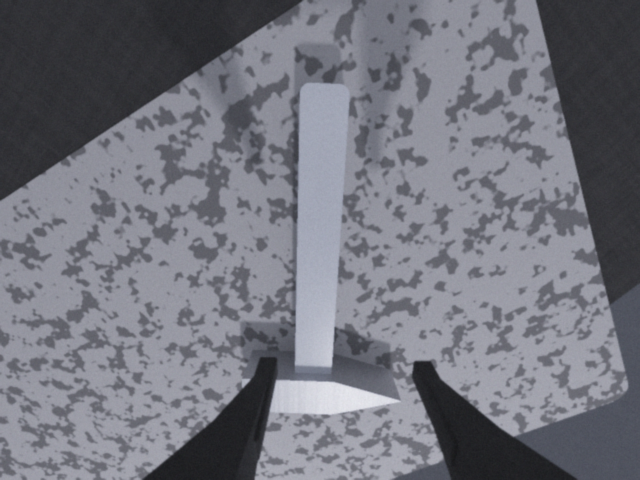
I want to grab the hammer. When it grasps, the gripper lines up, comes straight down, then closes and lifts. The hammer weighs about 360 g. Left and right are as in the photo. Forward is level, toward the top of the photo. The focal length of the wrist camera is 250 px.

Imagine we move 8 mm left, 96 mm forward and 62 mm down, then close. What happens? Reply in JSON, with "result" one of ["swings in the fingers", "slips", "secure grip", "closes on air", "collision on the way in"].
{"result": "swings in the fingers"}

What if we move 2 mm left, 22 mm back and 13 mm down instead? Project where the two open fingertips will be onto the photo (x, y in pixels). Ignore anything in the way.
(281, 385) and (392, 387)
